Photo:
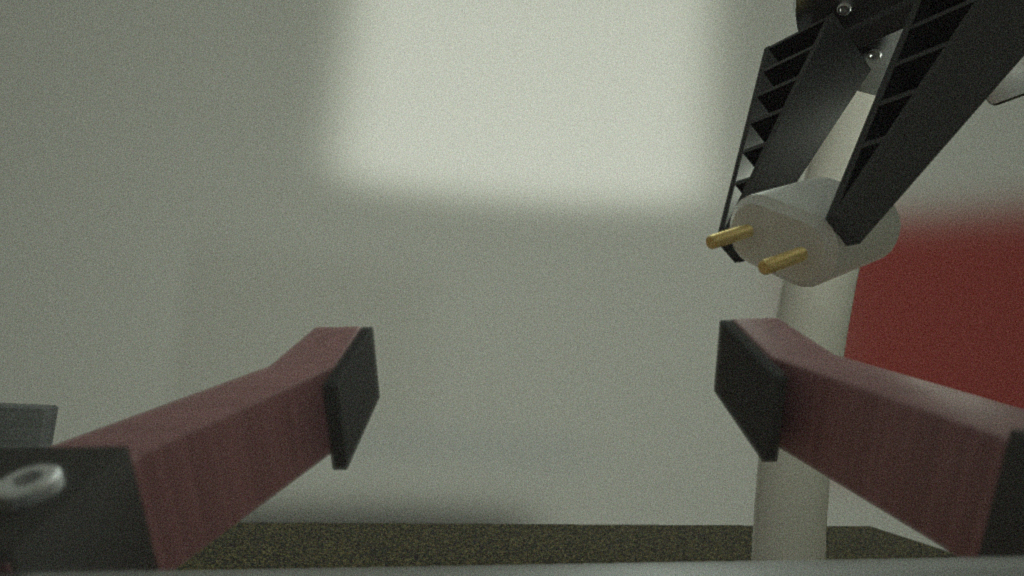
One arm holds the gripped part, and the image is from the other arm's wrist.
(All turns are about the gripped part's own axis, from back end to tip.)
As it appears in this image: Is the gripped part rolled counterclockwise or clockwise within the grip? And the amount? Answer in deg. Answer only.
Clockwise, 31°
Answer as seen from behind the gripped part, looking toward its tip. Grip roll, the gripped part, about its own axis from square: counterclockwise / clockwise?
Counterclockwise
